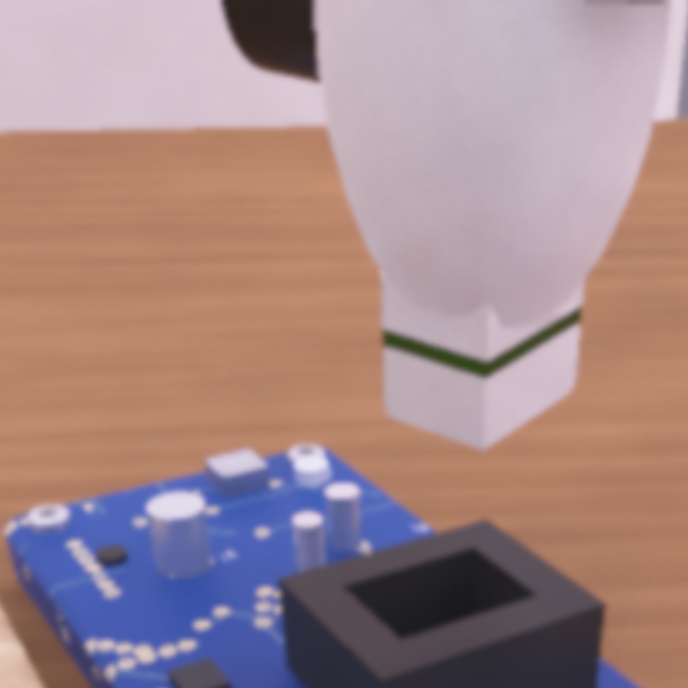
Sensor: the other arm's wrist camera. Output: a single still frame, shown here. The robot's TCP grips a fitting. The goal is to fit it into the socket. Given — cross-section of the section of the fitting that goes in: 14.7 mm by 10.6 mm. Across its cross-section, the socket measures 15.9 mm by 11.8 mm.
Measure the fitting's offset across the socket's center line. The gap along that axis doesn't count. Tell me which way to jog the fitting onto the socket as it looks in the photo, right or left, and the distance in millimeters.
Left, 3.8 millimeters
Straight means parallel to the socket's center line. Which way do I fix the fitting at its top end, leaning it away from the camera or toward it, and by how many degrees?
Away from the camera, 4°
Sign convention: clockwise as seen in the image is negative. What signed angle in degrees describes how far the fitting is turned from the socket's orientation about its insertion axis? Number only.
22
